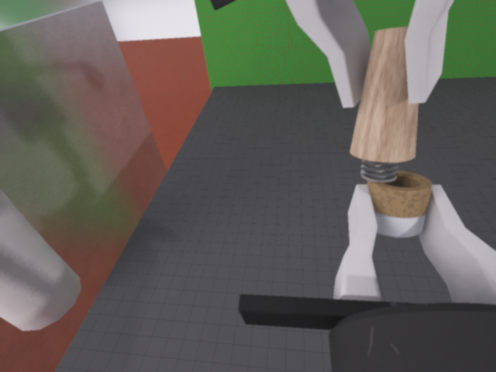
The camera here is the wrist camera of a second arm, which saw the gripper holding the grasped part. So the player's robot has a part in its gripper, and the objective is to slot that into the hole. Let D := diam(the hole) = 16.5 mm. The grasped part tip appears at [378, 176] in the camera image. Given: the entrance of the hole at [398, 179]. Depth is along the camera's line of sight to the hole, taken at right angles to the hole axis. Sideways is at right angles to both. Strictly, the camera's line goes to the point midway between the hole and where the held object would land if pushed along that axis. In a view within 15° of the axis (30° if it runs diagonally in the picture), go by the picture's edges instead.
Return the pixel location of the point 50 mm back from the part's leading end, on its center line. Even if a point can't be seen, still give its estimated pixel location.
[394, 58]
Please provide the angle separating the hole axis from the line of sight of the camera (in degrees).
70°
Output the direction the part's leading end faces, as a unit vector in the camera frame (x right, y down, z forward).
[0.05, 0.92, 0.40]
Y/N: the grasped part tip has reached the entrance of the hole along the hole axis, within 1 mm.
yes
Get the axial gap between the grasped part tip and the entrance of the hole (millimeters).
0.3 mm
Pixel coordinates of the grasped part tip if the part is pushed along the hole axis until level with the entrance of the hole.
[377, 177]
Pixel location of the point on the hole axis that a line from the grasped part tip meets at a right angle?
[398, 178]
